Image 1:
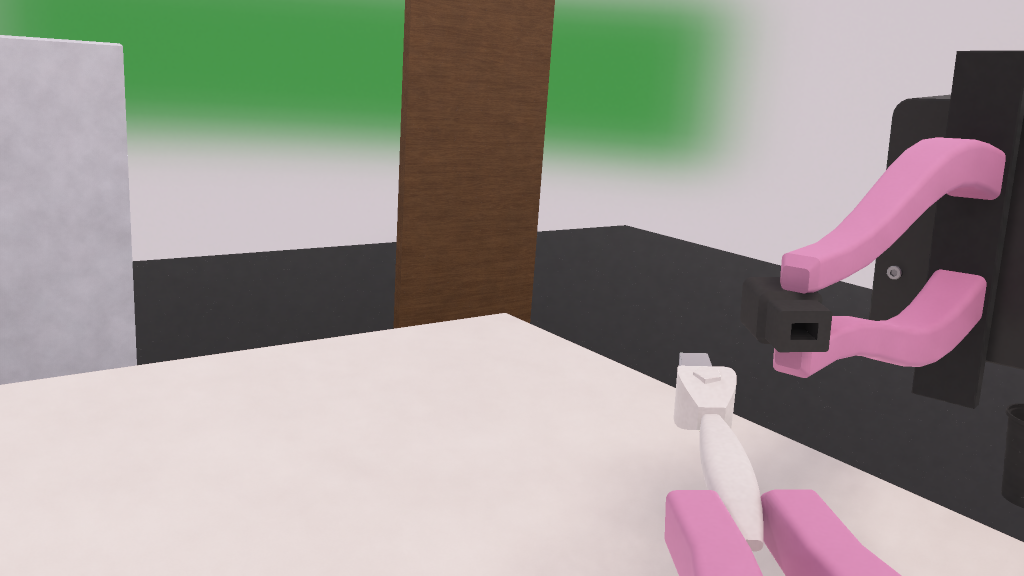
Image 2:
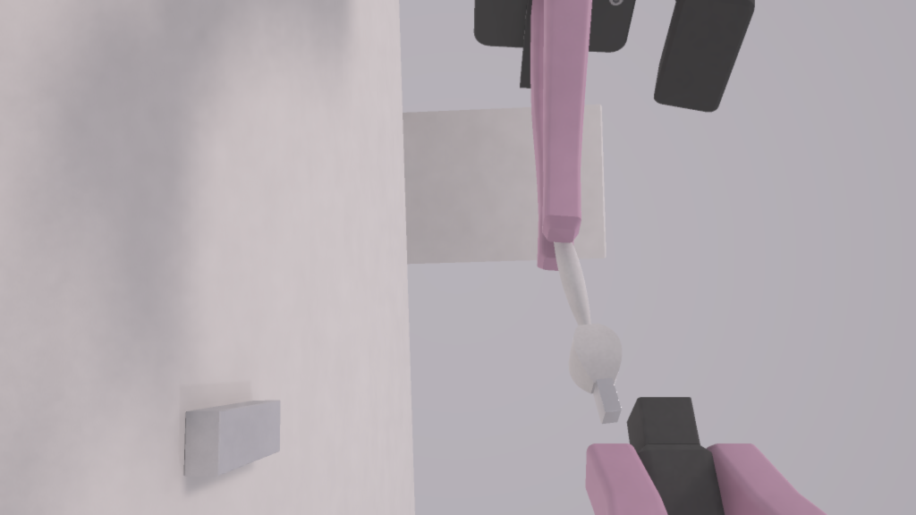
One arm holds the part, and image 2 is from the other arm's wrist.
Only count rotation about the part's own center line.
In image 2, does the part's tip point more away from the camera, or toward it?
Toward

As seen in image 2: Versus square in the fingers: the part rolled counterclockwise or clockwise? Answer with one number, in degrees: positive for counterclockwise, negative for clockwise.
0

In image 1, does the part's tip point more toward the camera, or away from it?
Away
